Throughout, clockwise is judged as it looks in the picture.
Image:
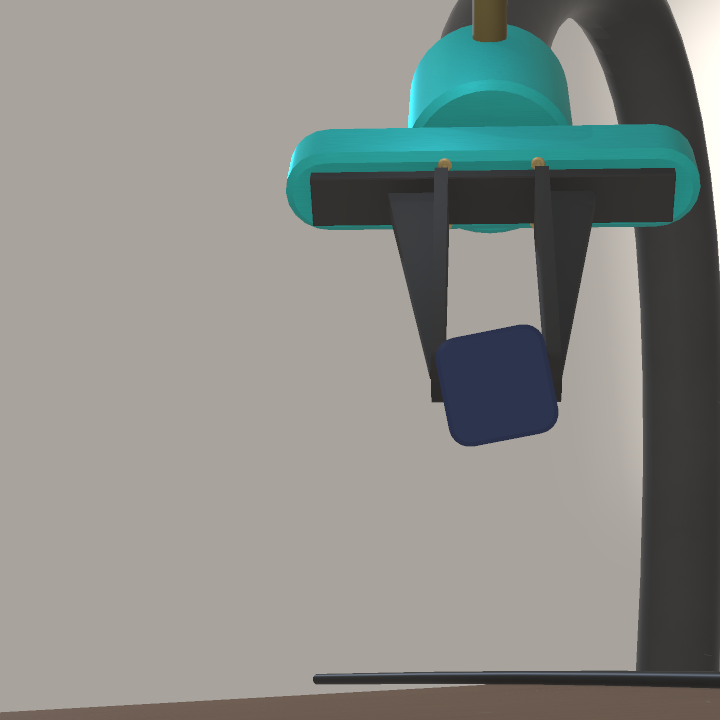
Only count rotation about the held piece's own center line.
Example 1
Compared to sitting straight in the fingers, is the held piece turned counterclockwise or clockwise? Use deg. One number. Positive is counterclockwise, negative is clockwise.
11
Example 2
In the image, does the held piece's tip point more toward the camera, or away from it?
toward
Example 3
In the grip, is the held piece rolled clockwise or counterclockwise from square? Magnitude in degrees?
counterclockwise, 11°
